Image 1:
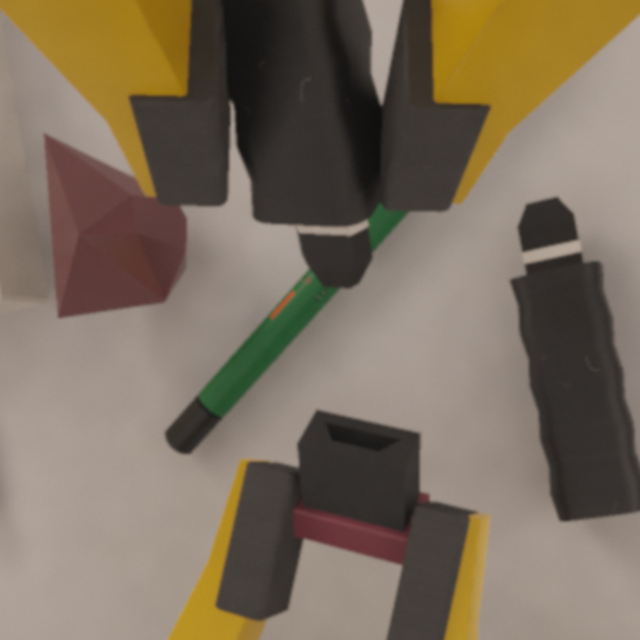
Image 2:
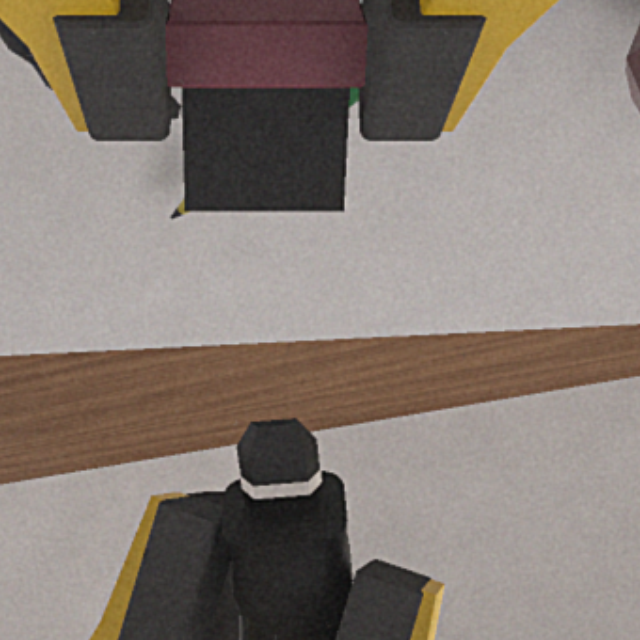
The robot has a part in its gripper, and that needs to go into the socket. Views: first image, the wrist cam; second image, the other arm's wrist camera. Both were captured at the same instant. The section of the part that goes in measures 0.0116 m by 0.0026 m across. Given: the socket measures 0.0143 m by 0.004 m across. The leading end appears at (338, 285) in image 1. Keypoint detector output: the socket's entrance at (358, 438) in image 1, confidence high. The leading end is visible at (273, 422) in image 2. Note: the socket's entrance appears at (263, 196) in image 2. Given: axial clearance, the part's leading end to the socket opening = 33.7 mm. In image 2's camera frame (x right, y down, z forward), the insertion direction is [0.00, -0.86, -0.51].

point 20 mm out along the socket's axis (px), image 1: (355, 349)
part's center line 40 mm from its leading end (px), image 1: (291, 26)
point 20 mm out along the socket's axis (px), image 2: (262, 331)
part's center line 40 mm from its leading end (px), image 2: (299, 629)
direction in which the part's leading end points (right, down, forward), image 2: [-0.11, -0.86, -0.50]
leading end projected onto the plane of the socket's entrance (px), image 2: (276, 202)
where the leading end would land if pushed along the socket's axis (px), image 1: (346, 443)
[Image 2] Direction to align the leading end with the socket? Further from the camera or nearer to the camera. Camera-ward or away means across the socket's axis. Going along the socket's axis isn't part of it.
further
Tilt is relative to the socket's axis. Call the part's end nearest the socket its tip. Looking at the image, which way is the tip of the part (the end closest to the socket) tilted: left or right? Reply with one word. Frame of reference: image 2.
left
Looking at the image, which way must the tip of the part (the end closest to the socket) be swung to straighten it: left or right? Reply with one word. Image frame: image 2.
right
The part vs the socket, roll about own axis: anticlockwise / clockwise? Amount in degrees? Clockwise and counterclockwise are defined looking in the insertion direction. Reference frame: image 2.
anticlockwise, 1 degree
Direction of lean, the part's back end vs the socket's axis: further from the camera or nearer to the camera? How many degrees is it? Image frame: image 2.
0 degrees
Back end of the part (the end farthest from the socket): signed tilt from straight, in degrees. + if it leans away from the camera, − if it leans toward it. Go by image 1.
2°
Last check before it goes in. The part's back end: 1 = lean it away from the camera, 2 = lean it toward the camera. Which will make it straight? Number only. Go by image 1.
2
